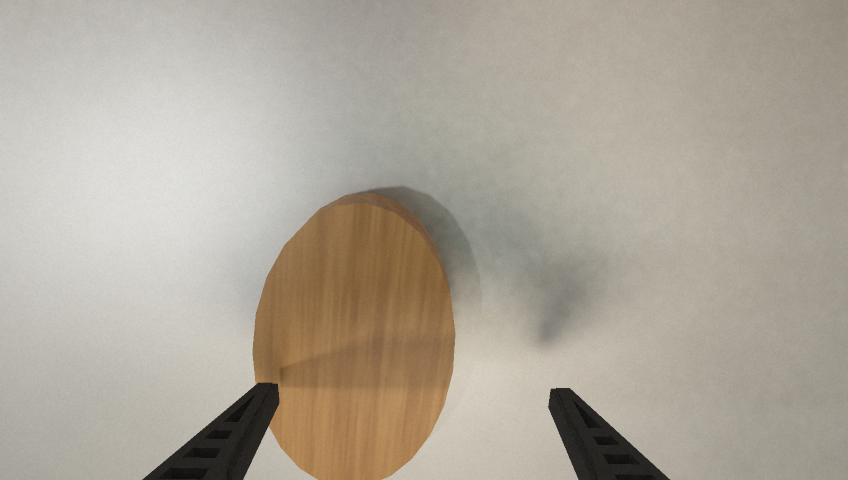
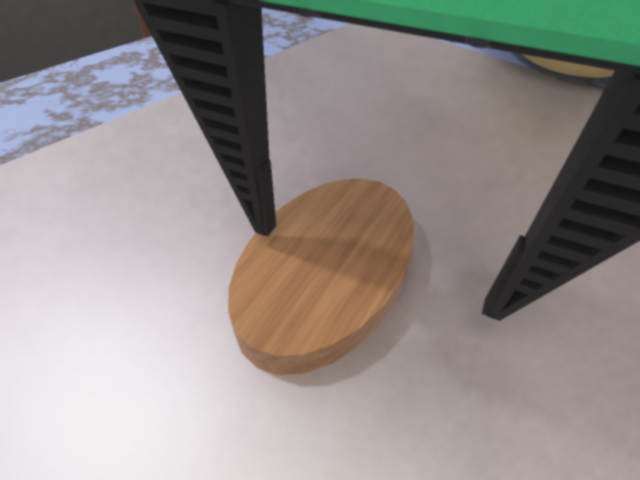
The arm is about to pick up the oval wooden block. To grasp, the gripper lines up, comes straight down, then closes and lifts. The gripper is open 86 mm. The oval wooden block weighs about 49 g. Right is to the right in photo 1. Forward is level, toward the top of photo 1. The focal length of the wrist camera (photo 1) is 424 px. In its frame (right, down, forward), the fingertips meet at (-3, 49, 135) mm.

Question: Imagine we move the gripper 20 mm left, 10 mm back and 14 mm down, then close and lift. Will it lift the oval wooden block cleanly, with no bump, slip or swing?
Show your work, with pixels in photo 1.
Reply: Open fingertips: (238, 392) and (480, 396)
Their height above the table: 8 mm
Way in: clear.
The fingers overlap it by 7 mm from their tips.
Width at the pads: 62 mm
Once gripped, the pads press on it about 10° from head-on.
Weight: about 49 g
Center of mass: (356, 349), 18 mm horizontally from the middle of where it's gripped
The pads can hold that.
Answer: Yes

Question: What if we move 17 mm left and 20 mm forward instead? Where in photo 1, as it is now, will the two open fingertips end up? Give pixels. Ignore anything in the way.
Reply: (216, 336) and (499, 342)

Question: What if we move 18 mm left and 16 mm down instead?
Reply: (243, 363) and (485, 367)
